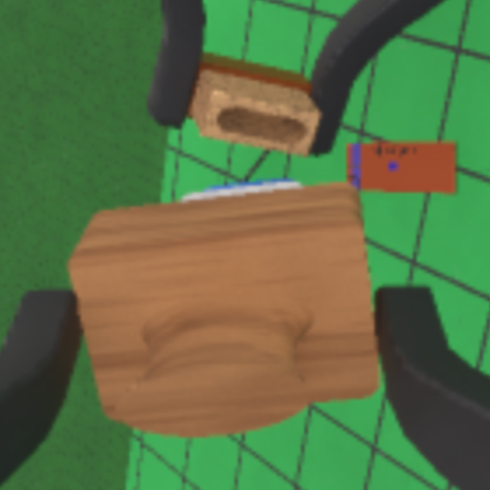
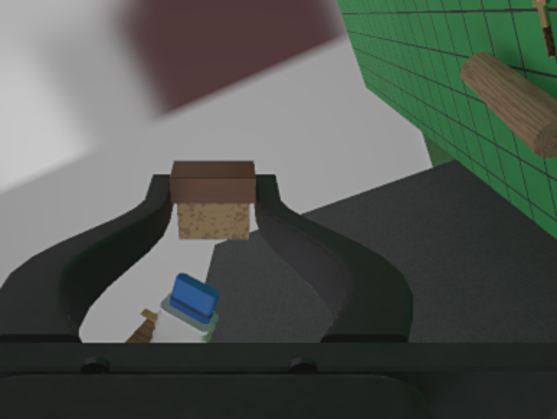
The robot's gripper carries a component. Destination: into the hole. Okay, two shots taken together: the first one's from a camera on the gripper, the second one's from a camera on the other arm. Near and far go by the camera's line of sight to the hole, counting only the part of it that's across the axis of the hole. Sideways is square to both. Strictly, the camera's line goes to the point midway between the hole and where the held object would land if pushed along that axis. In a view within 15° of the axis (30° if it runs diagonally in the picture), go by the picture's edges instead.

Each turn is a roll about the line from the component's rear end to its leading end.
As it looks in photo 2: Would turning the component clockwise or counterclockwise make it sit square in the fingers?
counterclockwise
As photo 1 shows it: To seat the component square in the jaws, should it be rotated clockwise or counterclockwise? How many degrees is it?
clockwise, 8°
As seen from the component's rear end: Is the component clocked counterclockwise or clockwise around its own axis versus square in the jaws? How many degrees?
counterclockwise, 8°
